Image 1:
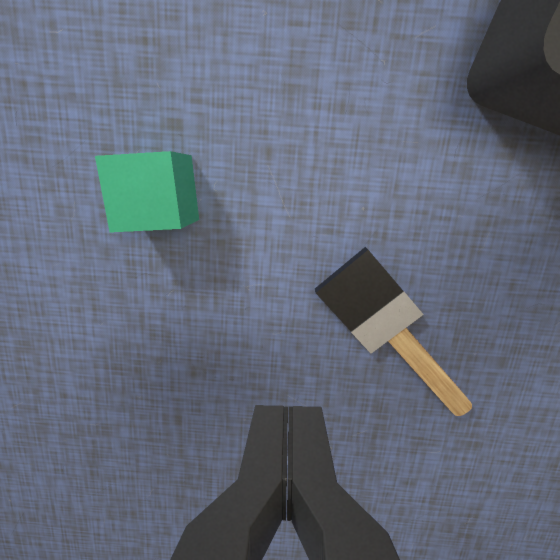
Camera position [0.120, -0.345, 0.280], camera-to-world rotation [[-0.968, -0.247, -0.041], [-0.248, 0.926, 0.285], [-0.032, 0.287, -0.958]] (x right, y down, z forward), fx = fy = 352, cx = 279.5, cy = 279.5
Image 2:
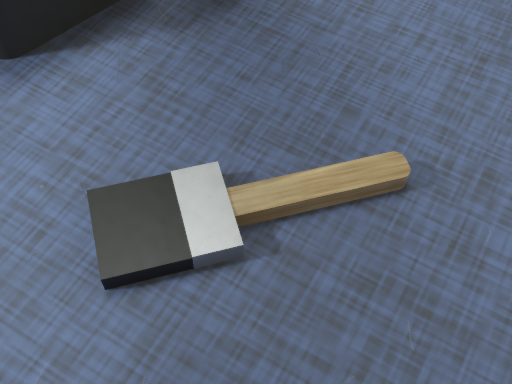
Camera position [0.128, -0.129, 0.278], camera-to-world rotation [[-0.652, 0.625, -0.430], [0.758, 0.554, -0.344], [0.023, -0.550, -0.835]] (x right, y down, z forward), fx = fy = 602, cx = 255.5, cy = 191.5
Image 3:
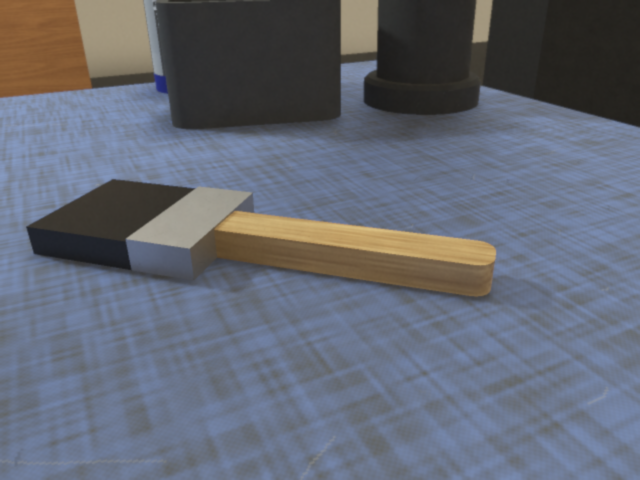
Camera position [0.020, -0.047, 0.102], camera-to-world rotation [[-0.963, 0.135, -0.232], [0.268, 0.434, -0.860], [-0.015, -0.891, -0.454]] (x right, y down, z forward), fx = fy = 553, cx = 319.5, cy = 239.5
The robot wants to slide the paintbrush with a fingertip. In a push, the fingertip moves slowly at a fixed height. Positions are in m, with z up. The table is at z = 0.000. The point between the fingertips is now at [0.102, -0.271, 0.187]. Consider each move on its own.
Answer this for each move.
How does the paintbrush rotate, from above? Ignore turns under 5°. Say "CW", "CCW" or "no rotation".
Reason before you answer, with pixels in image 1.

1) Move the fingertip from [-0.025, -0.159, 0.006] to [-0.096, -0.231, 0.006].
Center of mass: [391, 327]
Path: [393, 421] to [501, 372]
Looking along the push, its line passes 0.085 m right of the center of mass.
Pushing on the right turns it counterclockwise.
Answer: CCW

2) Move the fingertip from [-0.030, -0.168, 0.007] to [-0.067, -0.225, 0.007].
Center of mass: [391, 327]
Path: [402, 415] to [466, 371]
Looking along the push, its line passes 0.075 m right of the center of mass.
Pushing on the right turns it counterclockwise.
Answer: CCW
